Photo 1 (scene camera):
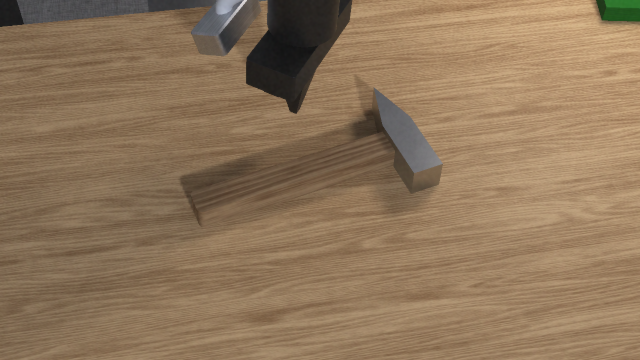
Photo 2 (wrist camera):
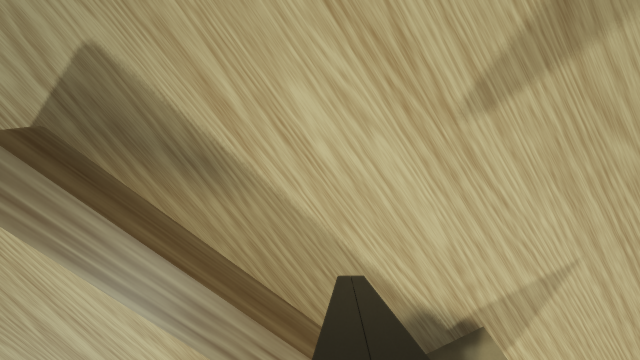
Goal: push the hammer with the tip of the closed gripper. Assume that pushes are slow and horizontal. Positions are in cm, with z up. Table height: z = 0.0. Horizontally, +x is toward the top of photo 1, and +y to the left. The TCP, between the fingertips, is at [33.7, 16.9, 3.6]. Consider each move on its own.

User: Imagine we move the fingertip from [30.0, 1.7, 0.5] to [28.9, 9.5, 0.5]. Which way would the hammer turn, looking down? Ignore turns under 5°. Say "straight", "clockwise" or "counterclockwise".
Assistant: clockwise

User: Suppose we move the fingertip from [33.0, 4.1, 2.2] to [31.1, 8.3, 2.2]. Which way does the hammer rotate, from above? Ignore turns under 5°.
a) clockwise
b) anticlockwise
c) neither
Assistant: c

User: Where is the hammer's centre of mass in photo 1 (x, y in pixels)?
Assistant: [393, 148]

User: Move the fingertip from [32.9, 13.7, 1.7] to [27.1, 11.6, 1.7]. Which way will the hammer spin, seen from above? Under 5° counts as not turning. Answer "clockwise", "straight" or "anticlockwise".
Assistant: anticlockwise

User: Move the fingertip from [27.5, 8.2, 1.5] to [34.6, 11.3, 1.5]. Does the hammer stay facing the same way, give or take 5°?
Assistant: No

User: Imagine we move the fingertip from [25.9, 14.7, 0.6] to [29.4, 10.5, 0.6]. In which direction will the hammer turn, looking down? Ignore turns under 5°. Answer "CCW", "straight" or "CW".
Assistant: CW

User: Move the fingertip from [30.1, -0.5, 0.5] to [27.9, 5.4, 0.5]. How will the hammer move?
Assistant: It slides, and turns clockwise by about 20° (seen from above).

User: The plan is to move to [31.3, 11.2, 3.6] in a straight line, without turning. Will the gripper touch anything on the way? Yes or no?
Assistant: No

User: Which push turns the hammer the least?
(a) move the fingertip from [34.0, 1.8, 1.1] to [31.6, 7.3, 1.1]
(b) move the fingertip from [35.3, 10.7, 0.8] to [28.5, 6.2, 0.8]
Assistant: (a)

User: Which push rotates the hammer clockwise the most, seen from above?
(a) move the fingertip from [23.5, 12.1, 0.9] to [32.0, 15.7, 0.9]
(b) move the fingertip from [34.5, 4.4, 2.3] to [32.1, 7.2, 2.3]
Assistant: (a)
